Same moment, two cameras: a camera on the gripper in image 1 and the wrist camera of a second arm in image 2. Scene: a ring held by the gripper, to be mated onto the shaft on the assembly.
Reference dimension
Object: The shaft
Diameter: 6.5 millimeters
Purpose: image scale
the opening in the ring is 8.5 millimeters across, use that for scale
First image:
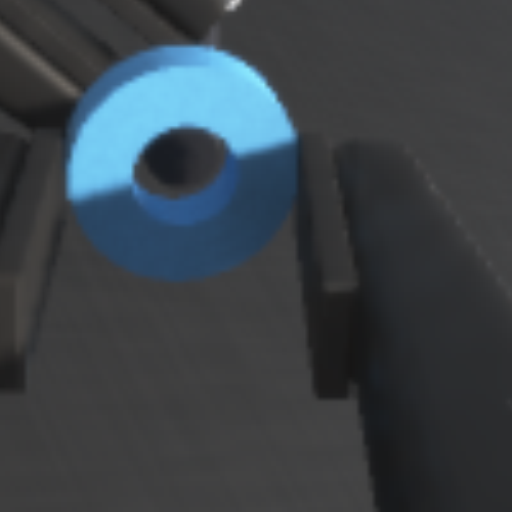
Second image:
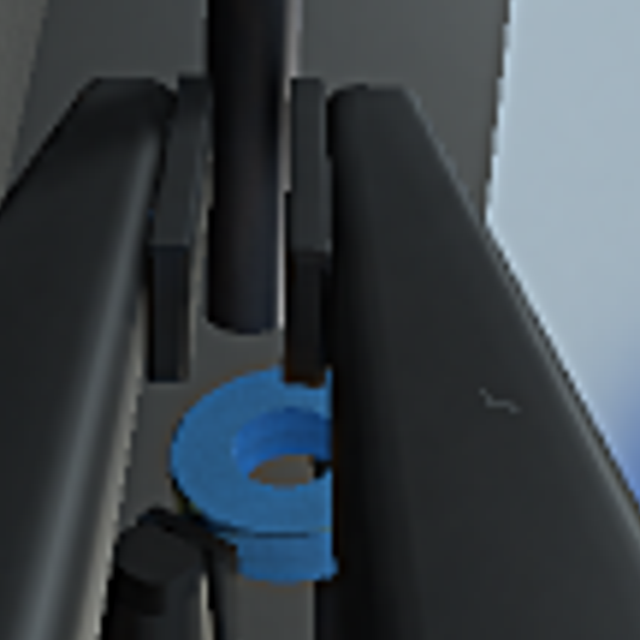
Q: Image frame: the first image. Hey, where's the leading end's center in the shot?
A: (176, 151)

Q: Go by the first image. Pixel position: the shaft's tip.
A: (180, 154)

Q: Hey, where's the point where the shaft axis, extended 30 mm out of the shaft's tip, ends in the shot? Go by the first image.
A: (171, 314)

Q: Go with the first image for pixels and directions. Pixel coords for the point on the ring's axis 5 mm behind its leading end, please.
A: (185, 175)

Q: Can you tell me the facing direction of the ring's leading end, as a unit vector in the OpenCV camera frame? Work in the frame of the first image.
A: [-0.18, -0.34, 0.92]

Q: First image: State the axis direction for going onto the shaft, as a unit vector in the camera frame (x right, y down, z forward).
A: [-0.01, -0.33, 0.94]

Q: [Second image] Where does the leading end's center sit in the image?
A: (287, 446)

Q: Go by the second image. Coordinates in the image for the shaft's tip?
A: (246, 310)

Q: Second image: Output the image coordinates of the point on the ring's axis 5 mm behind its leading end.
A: (292, 491)

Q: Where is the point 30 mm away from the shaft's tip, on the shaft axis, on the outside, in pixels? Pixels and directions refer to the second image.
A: (241, 609)

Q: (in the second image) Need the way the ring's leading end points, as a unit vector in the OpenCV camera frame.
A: [-0.05, -0.86, -0.51]

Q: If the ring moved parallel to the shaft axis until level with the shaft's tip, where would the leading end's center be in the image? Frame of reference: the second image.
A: (291, 334)

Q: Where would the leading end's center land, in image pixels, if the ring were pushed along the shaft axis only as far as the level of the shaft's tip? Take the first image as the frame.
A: (179, 106)

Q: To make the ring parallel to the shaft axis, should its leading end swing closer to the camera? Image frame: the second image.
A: no

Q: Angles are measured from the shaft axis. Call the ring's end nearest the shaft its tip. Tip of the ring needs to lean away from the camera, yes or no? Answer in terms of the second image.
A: Yes

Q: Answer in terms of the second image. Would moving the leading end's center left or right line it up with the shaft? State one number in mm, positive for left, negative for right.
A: 3.3

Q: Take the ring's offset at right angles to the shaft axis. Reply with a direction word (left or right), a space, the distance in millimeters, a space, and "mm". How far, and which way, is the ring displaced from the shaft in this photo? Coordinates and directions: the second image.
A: right 3.3 mm

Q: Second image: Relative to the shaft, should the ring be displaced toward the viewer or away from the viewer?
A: Away from the viewer

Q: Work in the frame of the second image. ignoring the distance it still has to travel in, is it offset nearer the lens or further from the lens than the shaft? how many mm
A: nearer the lens, 3.0 mm
